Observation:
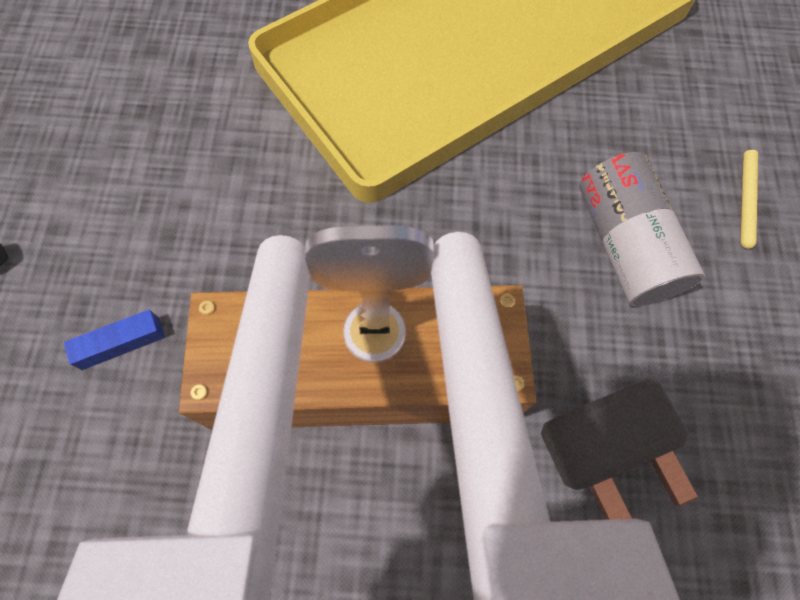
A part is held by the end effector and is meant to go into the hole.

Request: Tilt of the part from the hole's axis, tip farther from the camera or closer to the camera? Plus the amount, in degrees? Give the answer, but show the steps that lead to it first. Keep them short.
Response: If it were straight, the part would be seen about 19° from end-on
It's seen about 19° from end-on
Its top leans 19 - 19 = 0°
=> 0°

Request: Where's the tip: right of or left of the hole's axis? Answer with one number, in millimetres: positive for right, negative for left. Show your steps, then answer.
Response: Tip at [374, 326], hole at [374, 330]
Gap along the axis ≈ 3.9 mm
Pushed straight in, it lands at [374, 330]
Its miss has a component of 0.1 px right
Scale that way ≈ 3.39 px/mm
Offset = 0.1 / 3.39 = 0.0 mm
=> 0.0

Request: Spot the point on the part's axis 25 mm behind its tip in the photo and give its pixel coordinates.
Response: [372, 293]

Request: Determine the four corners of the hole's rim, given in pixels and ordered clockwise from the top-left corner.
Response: [359, 327], [389, 326], [389, 333], [359, 334]

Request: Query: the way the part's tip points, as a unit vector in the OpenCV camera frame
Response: [-0.02, 0.36, 0.93]

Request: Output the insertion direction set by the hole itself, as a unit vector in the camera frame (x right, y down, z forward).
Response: [-0.02, 0.36, 0.93]
